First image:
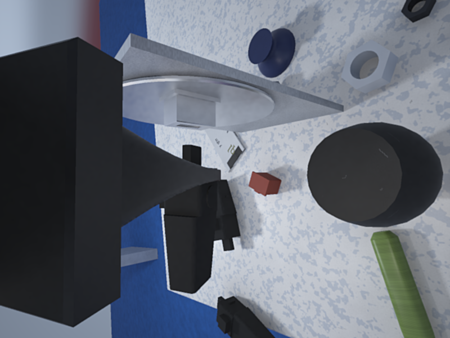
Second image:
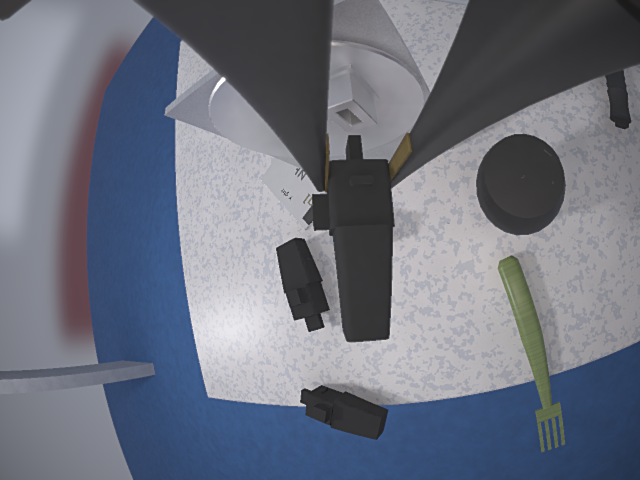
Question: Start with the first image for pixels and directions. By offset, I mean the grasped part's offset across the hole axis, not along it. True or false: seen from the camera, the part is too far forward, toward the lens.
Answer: False

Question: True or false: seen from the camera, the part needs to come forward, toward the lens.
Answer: True

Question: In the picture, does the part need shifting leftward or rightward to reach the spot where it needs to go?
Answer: It needs shifting leftward.
